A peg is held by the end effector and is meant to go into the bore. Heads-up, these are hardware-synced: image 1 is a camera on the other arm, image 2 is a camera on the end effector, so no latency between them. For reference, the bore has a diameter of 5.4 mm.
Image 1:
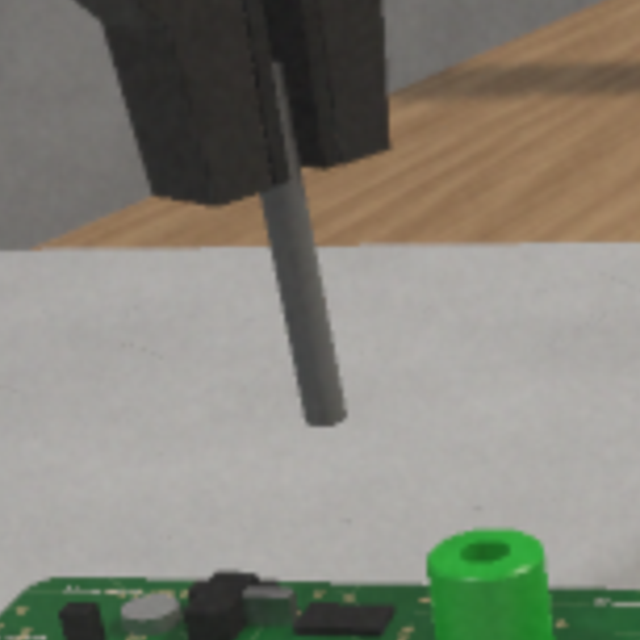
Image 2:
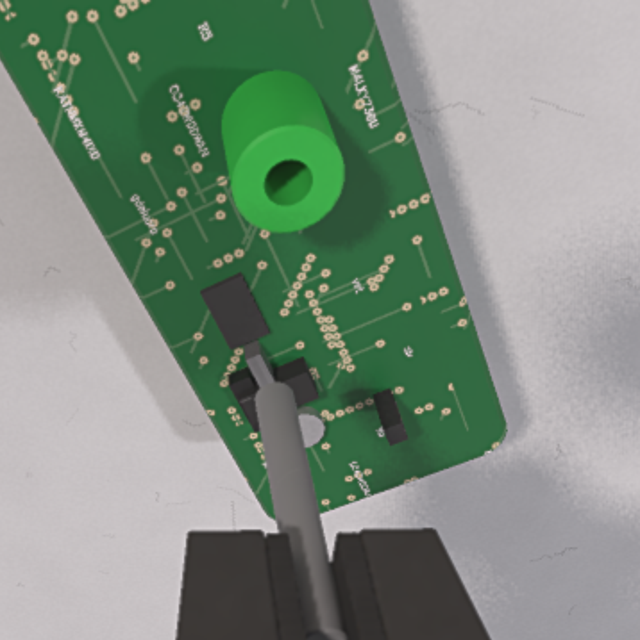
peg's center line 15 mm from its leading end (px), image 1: (300, 284)
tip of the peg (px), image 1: (326, 420)
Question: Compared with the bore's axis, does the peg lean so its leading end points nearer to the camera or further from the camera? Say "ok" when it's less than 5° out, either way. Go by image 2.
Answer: ok
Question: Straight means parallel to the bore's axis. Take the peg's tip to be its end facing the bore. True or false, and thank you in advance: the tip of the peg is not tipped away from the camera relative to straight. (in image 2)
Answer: True
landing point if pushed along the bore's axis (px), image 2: (265, 348)
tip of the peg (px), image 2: (273, 396)
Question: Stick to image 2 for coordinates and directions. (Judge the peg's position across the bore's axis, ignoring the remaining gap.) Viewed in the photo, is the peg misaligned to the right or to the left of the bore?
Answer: Left
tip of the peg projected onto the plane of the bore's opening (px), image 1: (340, 507)
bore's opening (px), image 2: (288, 182)
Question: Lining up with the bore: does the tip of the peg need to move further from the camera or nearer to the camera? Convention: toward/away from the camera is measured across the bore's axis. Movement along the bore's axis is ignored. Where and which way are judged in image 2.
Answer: nearer
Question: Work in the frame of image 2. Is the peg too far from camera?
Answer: Yes
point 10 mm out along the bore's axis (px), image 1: (474, 463)
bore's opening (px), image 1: (484, 551)
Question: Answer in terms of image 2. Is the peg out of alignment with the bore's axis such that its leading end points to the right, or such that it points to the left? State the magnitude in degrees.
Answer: 0.4° left
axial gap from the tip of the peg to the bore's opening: 10 mm
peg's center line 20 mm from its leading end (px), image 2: (297, 514)
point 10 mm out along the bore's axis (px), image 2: (299, 225)
